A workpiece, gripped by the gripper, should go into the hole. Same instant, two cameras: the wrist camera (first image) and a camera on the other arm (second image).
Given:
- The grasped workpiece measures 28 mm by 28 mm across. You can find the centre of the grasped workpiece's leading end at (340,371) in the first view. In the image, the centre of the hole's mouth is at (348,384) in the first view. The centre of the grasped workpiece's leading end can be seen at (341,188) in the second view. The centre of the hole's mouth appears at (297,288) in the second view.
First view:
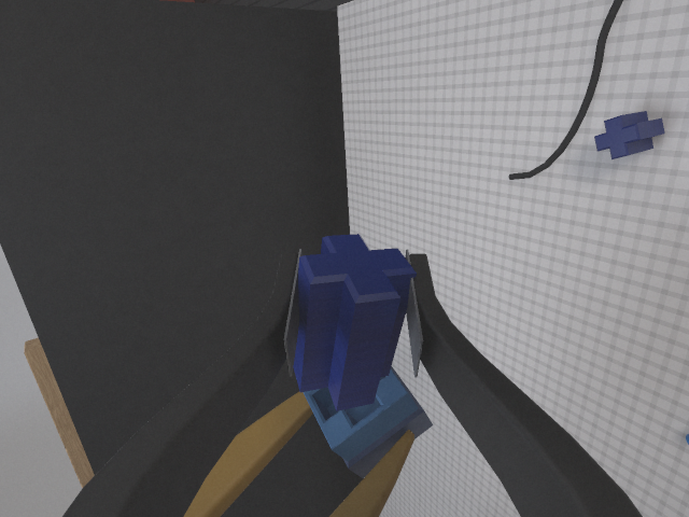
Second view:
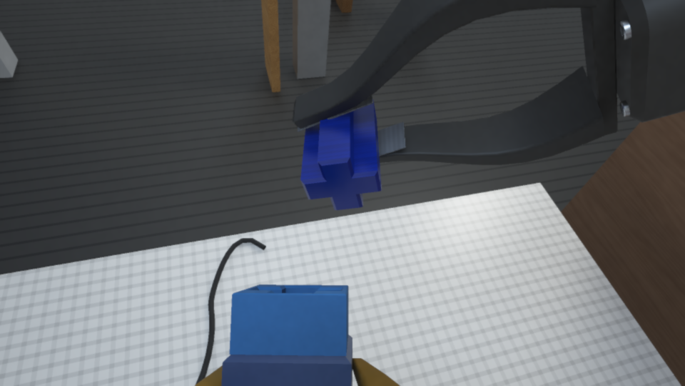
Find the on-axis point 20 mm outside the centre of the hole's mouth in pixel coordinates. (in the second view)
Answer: (298,230)

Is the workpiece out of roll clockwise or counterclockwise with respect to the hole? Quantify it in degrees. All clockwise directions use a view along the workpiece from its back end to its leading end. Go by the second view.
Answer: 9 degrees clockwise

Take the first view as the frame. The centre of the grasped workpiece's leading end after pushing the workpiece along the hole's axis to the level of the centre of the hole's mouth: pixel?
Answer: (373,410)

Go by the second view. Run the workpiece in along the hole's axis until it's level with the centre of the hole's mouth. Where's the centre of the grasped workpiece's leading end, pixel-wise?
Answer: (341,288)

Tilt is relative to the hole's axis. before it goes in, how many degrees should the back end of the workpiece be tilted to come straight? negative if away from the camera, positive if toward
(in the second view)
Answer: +31°

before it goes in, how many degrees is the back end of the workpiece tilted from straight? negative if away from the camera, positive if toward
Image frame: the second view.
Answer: -31°

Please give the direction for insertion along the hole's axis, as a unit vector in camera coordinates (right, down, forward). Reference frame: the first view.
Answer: [0.34, 0.60, 0.72]

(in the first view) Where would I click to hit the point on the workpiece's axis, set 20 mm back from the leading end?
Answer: (348,324)

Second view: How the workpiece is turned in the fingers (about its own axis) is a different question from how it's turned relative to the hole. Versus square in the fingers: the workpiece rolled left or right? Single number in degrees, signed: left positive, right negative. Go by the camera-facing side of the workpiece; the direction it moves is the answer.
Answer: -19

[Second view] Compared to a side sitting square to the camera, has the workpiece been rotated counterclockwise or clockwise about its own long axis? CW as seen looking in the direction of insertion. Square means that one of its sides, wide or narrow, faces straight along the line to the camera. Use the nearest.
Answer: Clockwise

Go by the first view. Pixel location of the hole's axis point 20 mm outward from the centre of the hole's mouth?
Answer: (329,363)

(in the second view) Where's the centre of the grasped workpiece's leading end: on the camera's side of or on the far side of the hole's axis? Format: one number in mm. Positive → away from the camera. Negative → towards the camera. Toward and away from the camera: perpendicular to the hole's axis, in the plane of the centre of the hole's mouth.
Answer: 1.9

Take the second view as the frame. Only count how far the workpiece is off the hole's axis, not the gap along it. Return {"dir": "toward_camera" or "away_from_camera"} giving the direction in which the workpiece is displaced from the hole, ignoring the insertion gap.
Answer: {"dir": "away_from_camera"}

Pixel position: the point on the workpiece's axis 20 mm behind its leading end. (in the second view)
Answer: (342,149)

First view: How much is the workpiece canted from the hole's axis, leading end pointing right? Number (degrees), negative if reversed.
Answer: -26

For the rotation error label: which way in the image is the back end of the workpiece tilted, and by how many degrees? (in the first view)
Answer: Right, 26°

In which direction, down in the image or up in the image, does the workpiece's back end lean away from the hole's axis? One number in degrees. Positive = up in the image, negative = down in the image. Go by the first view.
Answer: 16

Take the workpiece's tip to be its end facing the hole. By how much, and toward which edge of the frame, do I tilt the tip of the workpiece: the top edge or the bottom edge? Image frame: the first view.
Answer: 16° toward the top edge
